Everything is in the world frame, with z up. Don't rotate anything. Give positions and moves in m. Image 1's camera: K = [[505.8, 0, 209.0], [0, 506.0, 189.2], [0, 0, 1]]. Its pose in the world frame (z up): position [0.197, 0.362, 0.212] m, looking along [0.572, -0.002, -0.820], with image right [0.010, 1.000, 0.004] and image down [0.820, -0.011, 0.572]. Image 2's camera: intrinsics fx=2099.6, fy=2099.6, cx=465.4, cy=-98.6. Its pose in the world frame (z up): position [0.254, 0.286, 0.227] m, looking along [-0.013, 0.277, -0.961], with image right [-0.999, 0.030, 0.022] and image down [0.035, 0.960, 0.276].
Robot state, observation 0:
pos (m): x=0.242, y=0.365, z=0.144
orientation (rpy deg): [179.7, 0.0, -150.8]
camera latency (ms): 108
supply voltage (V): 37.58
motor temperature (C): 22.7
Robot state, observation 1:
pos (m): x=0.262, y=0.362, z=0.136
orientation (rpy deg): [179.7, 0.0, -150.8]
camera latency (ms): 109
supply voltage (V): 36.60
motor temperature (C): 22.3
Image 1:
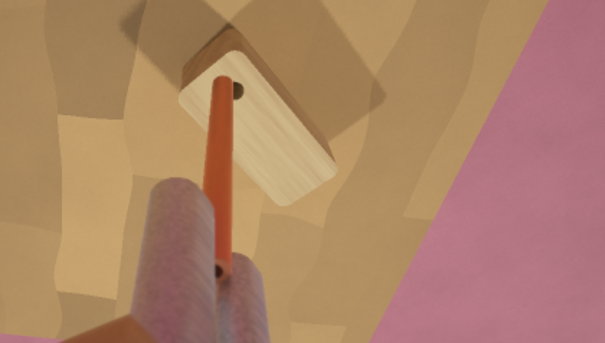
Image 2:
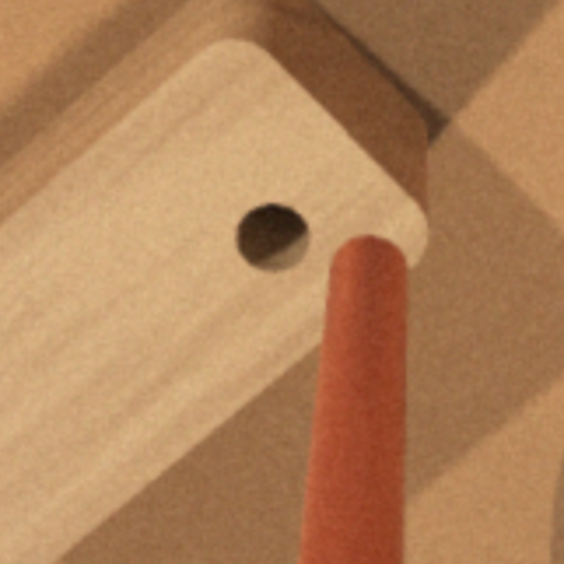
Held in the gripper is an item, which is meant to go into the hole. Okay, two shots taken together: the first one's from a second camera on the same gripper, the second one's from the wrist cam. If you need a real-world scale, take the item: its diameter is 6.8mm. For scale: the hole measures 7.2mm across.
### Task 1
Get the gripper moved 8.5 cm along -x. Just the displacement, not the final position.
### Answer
x=-0.085, y=0.000, z=0.000
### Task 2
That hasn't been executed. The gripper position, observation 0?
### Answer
x=0.242, y=0.365, z=0.144
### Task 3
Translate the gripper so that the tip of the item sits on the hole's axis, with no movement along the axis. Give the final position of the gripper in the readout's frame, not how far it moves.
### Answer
x=0.272, y=0.367, z=0.136
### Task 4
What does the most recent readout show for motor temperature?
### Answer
22.3 C
